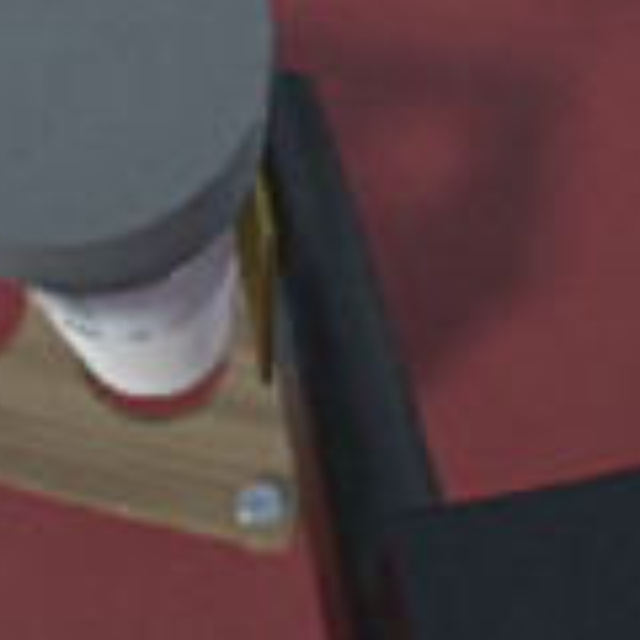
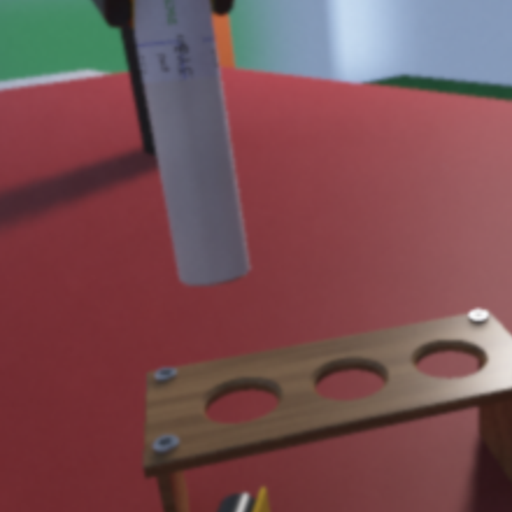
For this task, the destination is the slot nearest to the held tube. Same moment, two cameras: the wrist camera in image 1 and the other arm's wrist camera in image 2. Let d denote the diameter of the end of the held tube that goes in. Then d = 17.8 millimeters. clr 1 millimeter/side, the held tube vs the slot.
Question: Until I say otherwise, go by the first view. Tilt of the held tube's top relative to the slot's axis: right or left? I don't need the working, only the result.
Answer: left
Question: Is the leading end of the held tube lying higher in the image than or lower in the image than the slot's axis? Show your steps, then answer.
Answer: Tip at (153, 323), slot at (157, 349)
Gap along the axis ≈ 34.2 mm
Pushed straight in, it lands at (159, 385)
Its miss has a component of 36.3 px toward the bottom of the picture
Scale that way ≈ 6.64 px/mm
Offset = 36.3 / 6.64 = 5.5 mm
Answer: lower
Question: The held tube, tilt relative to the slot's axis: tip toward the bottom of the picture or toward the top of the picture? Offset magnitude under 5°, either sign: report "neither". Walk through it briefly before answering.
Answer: Tip at (153, 323)
50 mm back along its center line: (125, 240)
If it were straight, that would be at (138, 171)
The difference has a component of 66.0 px toward the bottom of the picture
At about 10.9 px/mm, that's 66.0 / 10.9 = 6.1 mm
Its top leans asin(6.1 / 50) = 7° that way, so its tip points toward the top of the picture
Answer: up
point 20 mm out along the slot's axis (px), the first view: (154, 312)
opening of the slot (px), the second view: (241, 398)
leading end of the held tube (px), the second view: (215, 276)
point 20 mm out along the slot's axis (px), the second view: (231, 333)
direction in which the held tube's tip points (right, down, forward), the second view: [0.09, 0.96, 0.27]
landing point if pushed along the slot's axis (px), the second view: (233, 390)
